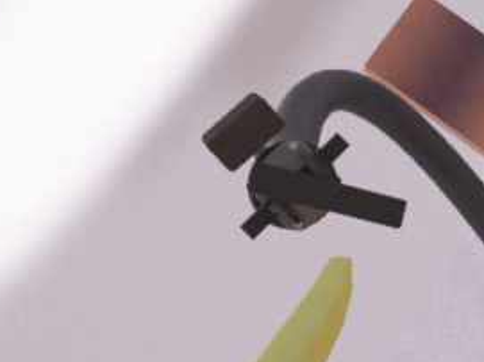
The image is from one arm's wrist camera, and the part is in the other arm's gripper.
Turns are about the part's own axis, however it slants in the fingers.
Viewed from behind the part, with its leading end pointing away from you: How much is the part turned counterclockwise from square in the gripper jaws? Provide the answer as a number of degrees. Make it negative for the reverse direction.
-31
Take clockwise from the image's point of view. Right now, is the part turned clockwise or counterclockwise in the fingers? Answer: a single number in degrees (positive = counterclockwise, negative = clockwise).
+31
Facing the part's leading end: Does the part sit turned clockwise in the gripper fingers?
no
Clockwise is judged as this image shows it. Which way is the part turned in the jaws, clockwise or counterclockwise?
counterclockwise
